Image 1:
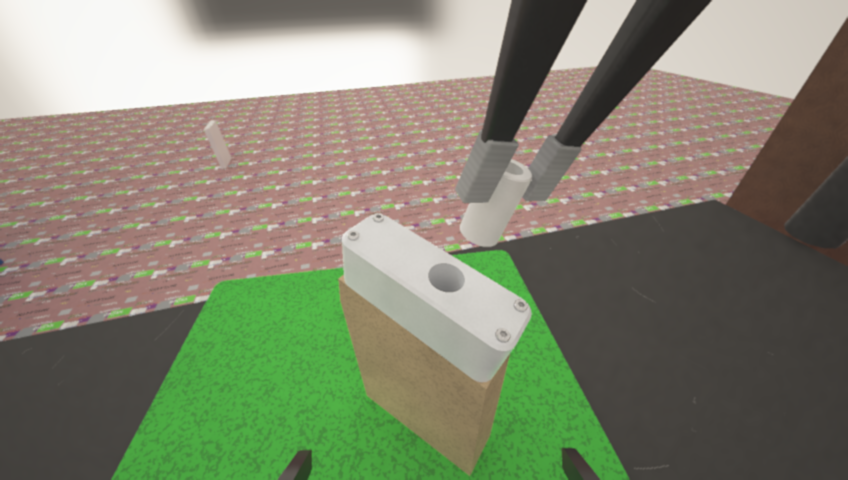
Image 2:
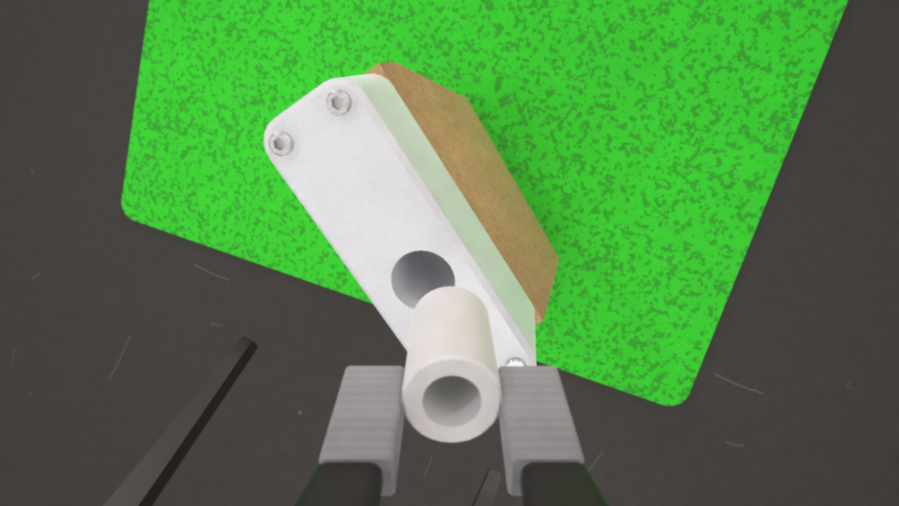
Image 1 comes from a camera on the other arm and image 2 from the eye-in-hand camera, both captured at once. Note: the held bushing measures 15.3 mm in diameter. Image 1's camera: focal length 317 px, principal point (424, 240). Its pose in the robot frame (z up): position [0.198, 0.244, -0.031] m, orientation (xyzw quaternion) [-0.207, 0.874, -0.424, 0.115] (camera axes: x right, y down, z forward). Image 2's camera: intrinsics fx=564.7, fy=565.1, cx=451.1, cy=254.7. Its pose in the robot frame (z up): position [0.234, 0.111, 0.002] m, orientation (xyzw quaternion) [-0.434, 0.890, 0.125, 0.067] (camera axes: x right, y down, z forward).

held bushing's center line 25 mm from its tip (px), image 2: (451, 391)
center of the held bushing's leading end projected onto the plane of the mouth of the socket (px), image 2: (462, 279)
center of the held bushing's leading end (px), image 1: (479, 232)
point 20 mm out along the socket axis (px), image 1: (456, 243)

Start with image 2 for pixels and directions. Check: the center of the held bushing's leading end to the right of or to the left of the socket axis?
right

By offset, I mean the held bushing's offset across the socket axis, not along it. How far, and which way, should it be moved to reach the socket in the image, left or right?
8.6 mm left
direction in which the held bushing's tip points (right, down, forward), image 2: [-0.01, -0.32, 0.95]
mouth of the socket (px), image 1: (446, 277)

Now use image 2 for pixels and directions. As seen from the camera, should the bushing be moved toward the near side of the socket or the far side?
far

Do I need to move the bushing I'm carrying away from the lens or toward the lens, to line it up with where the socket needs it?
I need to move it away from the lens.

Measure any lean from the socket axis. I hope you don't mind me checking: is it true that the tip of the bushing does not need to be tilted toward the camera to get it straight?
No
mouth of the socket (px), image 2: (422, 281)
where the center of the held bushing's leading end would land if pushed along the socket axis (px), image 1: (465, 270)
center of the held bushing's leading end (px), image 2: (450, 322)
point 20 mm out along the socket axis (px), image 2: (406, 318)

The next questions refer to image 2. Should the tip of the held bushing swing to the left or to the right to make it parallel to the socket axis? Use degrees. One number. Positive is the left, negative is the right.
-6.8

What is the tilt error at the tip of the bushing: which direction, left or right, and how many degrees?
Left, 6.8°

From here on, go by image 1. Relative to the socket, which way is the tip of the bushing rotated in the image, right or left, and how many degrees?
Left, 5.1 degrees

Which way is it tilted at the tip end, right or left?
left
